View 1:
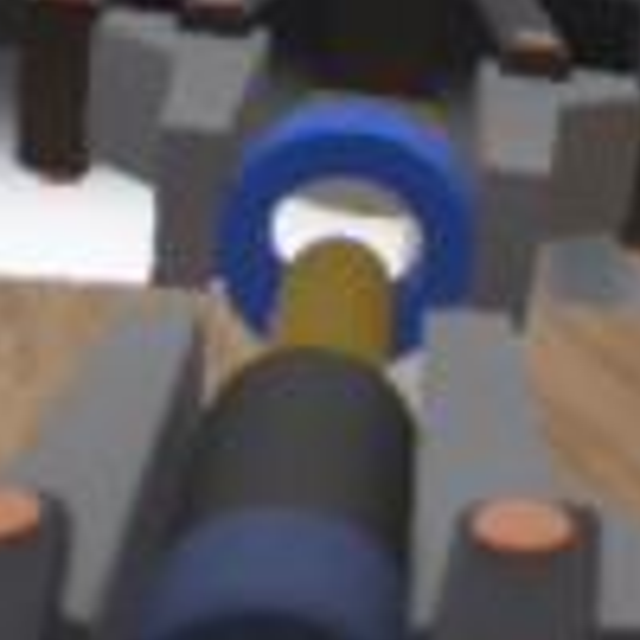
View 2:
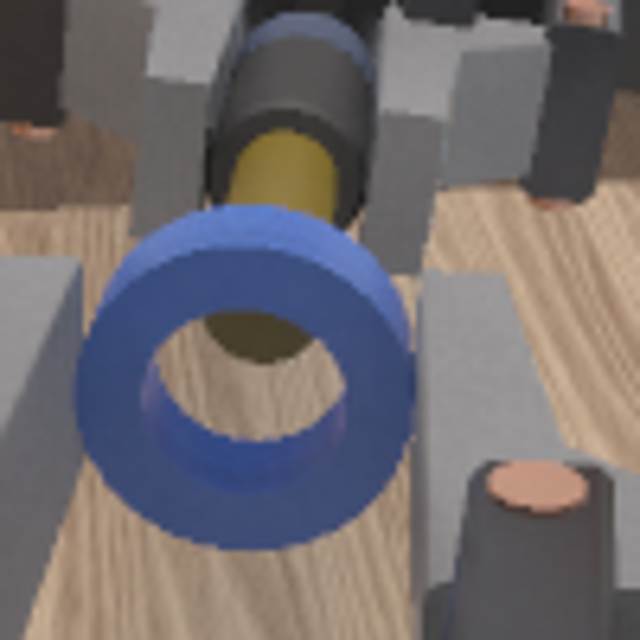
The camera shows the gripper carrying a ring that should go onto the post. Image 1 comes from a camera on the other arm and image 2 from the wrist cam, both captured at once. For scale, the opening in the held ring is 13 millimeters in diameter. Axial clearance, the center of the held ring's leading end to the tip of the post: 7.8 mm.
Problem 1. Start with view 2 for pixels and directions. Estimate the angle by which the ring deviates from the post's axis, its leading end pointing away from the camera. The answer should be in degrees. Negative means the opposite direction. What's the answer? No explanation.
0.0

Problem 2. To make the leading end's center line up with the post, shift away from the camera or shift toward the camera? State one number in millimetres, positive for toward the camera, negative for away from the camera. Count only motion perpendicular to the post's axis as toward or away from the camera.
0.0
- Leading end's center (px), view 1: (343, 253)
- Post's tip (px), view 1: (337, 287)
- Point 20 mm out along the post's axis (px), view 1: (352, 205)
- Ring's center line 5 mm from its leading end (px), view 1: (347, 232)
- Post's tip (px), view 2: (262, 308)
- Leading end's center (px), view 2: (253, 354)
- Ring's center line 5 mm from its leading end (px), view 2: (247, 386)
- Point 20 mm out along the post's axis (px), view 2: (238, 438)
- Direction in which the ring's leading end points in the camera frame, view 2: [0.01, -0.39, 0.92]
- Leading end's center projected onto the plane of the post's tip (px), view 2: (262, 308)
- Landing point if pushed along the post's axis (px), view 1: (337, 287)
